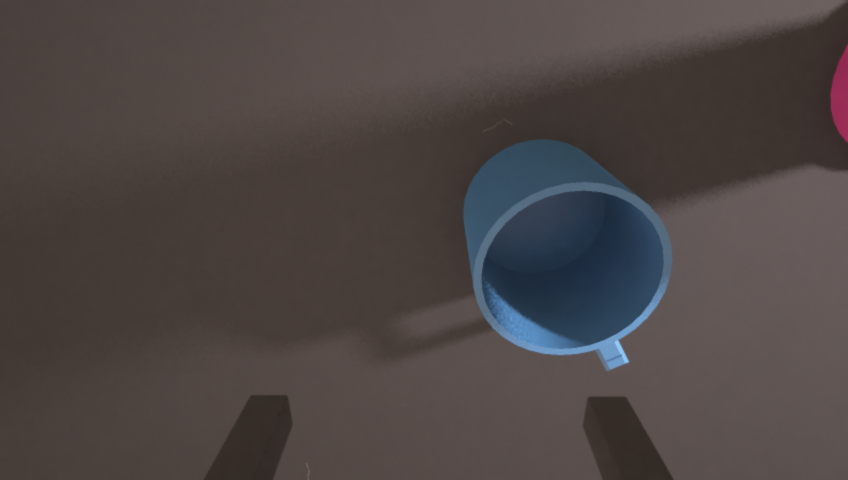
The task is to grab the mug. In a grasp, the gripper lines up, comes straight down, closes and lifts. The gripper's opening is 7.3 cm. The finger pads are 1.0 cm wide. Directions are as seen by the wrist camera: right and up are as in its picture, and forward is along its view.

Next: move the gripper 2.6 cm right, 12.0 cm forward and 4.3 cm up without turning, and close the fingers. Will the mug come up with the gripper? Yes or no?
Yes

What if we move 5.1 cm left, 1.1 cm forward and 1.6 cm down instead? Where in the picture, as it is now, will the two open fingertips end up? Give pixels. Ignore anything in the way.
(115, 453) and (381, 455)
